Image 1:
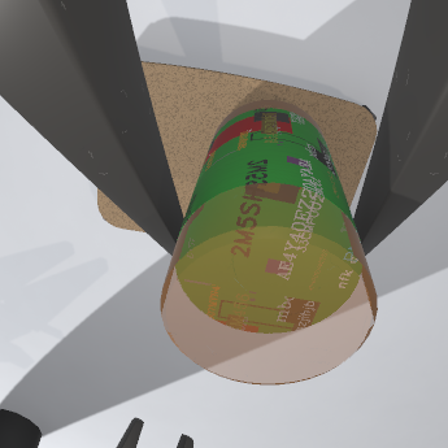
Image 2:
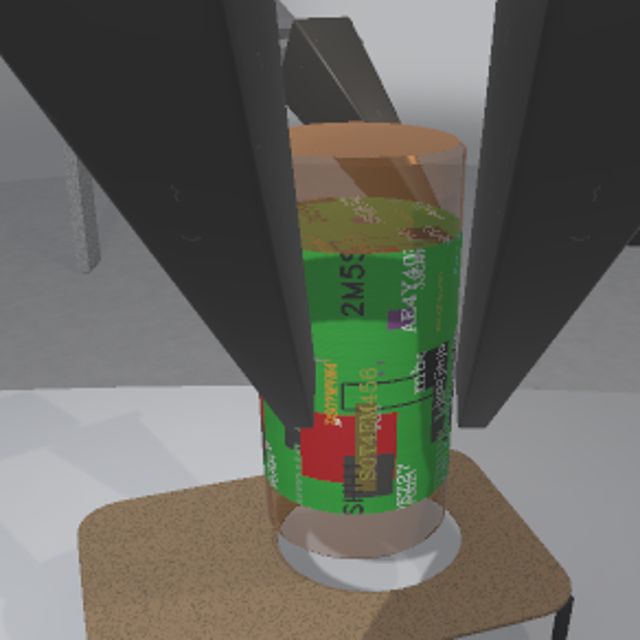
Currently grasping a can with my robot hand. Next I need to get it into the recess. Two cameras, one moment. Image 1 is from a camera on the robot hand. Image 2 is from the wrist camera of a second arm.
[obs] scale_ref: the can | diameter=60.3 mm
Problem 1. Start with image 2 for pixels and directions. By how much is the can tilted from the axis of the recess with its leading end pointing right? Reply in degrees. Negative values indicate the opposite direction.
0
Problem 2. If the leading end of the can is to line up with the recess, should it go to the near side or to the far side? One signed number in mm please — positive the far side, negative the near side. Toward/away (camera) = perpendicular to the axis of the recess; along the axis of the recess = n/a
-9
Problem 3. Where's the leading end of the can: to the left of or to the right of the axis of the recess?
left
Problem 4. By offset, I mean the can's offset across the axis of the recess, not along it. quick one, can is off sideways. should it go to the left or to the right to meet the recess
to the right
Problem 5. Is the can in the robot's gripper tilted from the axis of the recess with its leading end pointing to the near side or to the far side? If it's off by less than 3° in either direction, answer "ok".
ok
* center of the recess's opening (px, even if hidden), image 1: (267, 167)
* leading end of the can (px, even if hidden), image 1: (268, 153)
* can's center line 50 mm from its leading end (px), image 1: (268, 197)
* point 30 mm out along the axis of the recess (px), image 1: (267, 191)
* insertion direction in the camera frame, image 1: [0.00, -0.67, 0.75]
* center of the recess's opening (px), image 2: (369, 531)
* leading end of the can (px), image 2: (356, 508)
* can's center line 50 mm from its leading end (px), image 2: (356, 374)
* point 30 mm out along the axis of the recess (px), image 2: (369, 453)
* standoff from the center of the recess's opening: 4 mm
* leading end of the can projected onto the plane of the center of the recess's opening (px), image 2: (356, 516)
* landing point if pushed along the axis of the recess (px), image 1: (268, 151)
